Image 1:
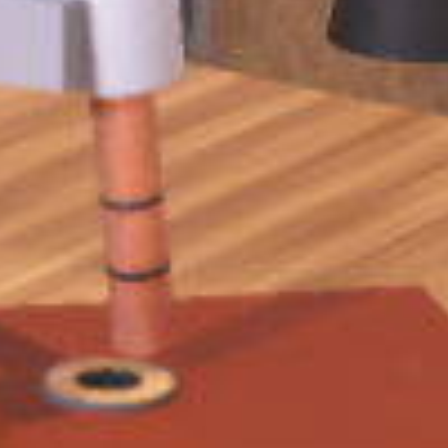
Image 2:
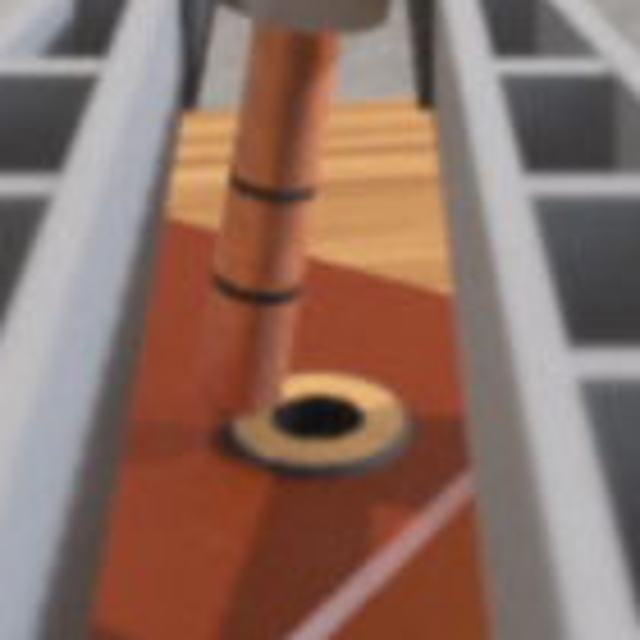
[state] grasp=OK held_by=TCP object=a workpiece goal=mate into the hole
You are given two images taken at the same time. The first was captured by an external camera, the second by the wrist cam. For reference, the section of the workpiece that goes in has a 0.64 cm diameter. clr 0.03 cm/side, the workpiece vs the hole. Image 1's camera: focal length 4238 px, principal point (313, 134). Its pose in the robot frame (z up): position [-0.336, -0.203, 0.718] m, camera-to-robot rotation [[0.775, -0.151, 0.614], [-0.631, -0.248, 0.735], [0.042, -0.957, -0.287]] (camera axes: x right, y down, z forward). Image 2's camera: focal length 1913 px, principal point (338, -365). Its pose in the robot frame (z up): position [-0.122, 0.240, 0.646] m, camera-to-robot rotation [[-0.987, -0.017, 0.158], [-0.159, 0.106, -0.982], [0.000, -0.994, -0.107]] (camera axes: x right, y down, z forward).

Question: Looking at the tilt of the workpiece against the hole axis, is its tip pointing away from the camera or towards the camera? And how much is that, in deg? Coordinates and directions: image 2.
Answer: 1° away
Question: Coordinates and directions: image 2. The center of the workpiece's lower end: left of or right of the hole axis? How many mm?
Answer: 5.8 mm left
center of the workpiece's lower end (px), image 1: (145, 350)
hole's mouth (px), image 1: (109, 380)
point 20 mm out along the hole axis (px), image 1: (114, 186)
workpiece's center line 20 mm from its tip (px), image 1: (128, 166)
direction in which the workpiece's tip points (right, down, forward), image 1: [0.07, 0.92, 0.39]
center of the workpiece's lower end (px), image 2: (237, 402)
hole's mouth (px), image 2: (317, 417)
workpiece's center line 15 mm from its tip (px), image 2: (268, 205)
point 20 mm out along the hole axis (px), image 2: (317, 151)
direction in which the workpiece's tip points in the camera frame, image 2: [-0.16, 0.98, 0.11]
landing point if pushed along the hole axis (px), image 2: (237, 422)
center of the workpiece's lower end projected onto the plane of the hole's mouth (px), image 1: (145, 365)
